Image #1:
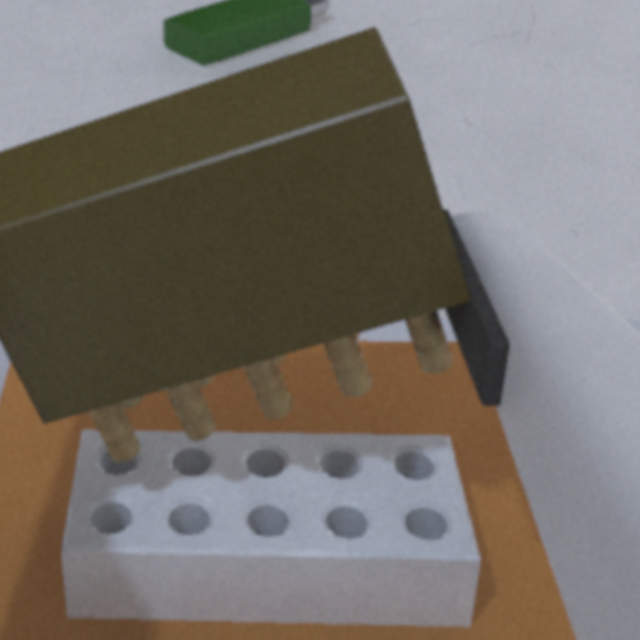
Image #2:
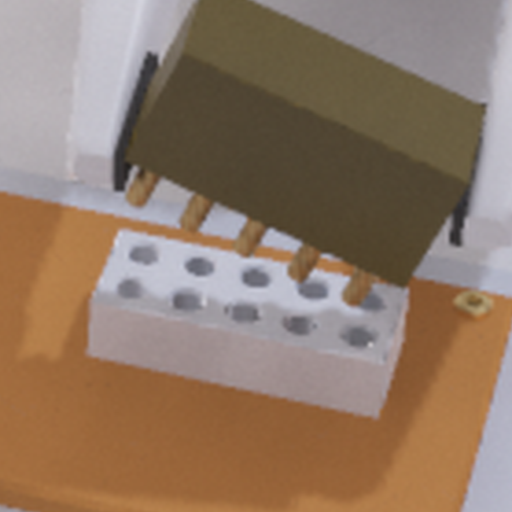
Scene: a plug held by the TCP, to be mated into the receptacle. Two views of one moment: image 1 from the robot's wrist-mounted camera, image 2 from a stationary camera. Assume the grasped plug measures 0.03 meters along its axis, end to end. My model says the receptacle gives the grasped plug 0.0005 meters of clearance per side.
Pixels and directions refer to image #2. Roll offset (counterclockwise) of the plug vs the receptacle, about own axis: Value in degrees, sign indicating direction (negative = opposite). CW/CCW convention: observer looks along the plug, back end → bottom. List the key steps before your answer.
Across its bottom, its midline runs from [131, 177] to [365, 284]
Matched to the receptacle, that would run from [132, 173] to [364, 288]
So it's rolled about 2° counterclockwise
Final answer: 2
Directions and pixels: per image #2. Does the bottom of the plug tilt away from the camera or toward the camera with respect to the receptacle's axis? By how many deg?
Away, 5 deg
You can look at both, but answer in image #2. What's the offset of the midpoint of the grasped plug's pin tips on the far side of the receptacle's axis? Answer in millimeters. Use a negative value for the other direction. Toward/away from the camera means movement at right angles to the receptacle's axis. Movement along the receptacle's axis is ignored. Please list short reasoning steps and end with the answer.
Image #2: bottom at [248, 230], receptacle at [250, 293]
Image #1: bottom at [274, 382], receptacle at [266, 487]
Let g be the gap along the axis, d the offset away from image #2's camera, and s the offset to the right in image #2
s ≈ -1.0 mm
In image #2 it looks 8.4 mm out along the axis: 0.78 g + 0.62 d = 8.4
In image #1 it looks 10.2 mm out along the axis: 0.7 g - 0.7 d - 0.15 s = 10.2
Solving: g = 12.4 mm, d = -2.0 mm
Final answer: -2.0
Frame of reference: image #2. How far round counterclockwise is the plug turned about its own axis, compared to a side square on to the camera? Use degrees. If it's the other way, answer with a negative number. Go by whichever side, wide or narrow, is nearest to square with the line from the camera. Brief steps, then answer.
Across its bottom, its midline runs from [131, 177] to [365, 284]
Square to the camera, that would run from [136, 165] to [361, 296]
So it's rolled about 9° counterclockwise
Final answer: 9
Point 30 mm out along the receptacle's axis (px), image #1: [272, 248]
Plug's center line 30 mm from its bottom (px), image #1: [172, 130]
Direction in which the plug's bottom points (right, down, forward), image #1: [0.34, 0.85, 0.40]
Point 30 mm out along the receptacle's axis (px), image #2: [266, 119]
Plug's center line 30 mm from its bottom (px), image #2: [335, 80]
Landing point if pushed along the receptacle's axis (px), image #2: [242, 301]
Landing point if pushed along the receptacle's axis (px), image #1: [272, 472]
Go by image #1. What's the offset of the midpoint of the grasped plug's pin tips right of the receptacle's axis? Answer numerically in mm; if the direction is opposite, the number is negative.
0.6
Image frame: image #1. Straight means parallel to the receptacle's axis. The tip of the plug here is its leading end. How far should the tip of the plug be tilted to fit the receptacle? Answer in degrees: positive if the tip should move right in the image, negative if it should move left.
-19°
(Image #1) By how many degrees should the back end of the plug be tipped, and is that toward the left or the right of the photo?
19°, toward the right.
